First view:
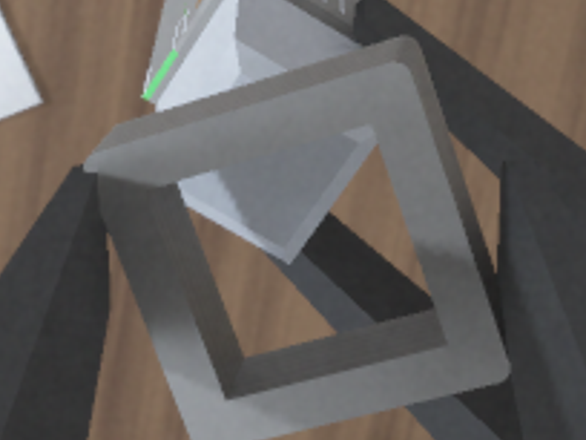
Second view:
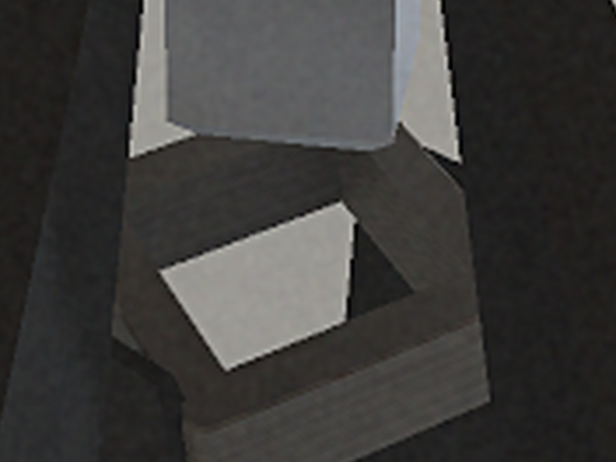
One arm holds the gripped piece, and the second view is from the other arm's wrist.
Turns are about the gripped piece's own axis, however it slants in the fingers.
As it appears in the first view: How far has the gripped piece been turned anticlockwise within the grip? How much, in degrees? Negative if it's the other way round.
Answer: 19

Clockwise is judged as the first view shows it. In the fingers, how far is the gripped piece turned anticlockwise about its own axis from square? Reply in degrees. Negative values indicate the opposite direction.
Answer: 19

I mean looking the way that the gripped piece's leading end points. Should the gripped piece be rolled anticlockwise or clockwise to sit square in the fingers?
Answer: Clockwise

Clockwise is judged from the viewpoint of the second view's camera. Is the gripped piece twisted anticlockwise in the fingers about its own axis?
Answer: No
